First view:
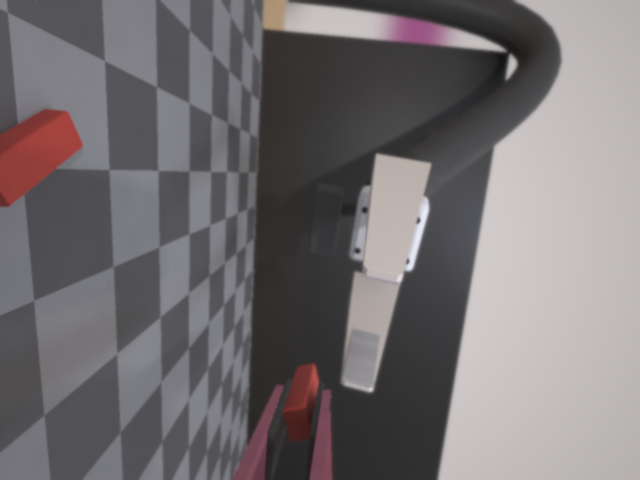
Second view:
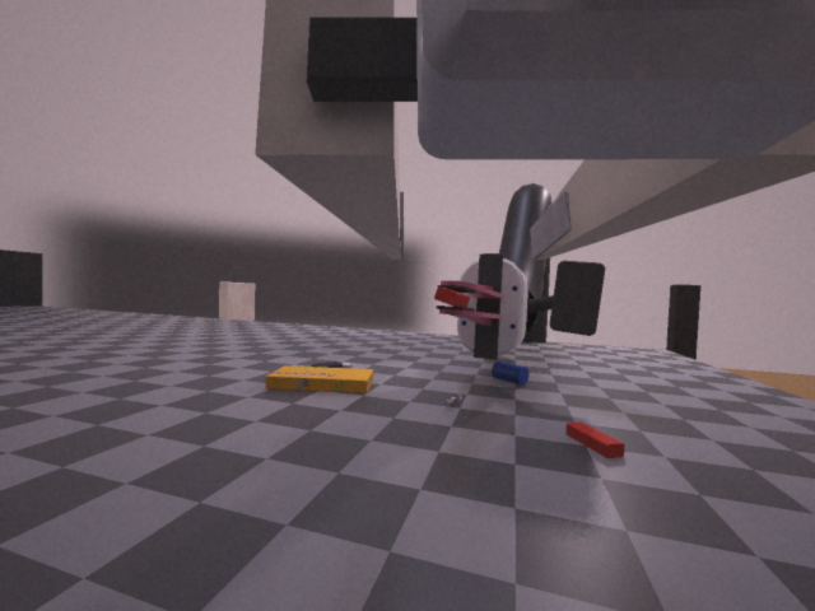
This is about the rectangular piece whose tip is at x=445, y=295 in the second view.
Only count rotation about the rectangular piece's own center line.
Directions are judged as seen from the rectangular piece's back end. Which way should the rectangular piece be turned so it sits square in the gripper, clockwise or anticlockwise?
clockwise
